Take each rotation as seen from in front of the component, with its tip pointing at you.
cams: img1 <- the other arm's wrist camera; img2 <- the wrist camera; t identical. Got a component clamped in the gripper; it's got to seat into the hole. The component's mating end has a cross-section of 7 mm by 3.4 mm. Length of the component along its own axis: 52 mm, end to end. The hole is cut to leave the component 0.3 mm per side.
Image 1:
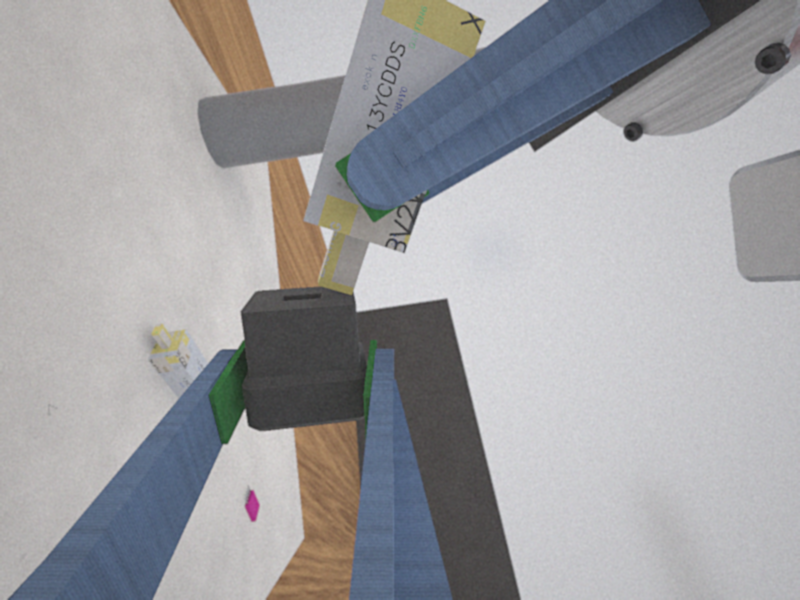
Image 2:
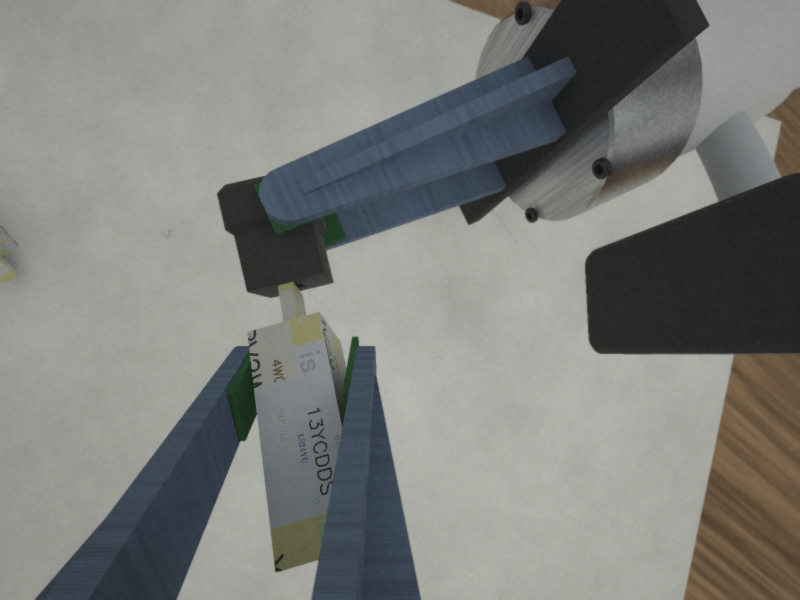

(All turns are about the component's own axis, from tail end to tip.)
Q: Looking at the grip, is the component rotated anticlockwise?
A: No
